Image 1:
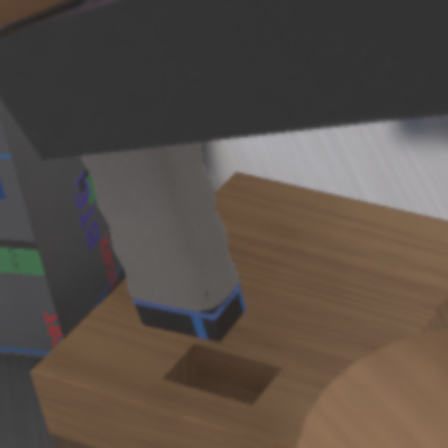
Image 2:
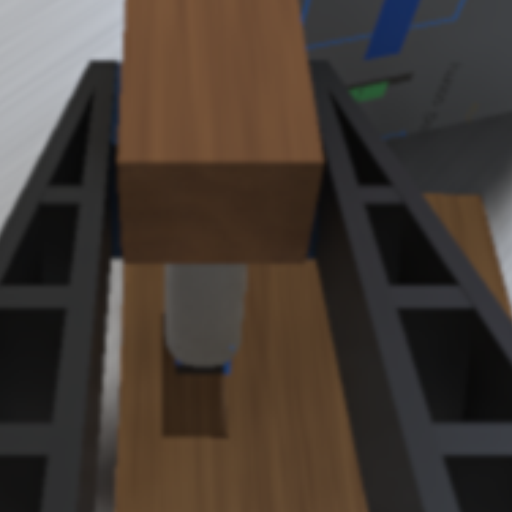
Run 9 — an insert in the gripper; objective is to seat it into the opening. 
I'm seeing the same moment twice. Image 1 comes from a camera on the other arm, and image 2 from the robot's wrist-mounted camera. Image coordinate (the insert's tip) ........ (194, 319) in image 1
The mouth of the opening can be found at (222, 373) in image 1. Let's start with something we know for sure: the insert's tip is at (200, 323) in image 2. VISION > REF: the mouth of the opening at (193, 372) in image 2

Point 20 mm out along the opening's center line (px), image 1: (205, 281)
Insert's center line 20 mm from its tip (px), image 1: (164, 223)
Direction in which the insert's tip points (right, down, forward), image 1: [0.12, 0.68, 0.72]
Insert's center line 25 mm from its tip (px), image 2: (204, 248)
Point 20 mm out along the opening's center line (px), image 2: (203, 329)
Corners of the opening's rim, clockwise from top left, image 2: (162, 313), (222, 314), (228, 438), (162, 436)
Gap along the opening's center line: 10 mm
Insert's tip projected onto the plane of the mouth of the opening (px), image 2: (196, 345)
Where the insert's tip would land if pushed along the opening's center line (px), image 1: (203, 365)
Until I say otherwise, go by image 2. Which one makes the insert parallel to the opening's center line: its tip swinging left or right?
Left
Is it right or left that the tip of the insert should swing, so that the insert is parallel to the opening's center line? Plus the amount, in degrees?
4° left
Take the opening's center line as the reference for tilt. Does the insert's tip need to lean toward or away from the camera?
It needs to lean away from the camera.
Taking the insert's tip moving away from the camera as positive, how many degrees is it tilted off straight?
-3°
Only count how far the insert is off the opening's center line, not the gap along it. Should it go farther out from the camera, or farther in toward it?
Farther in toward the camera, 4 mm.
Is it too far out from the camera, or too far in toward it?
Too far out from the camera, 4 mm.
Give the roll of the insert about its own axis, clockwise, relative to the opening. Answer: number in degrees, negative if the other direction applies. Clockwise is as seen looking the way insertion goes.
0
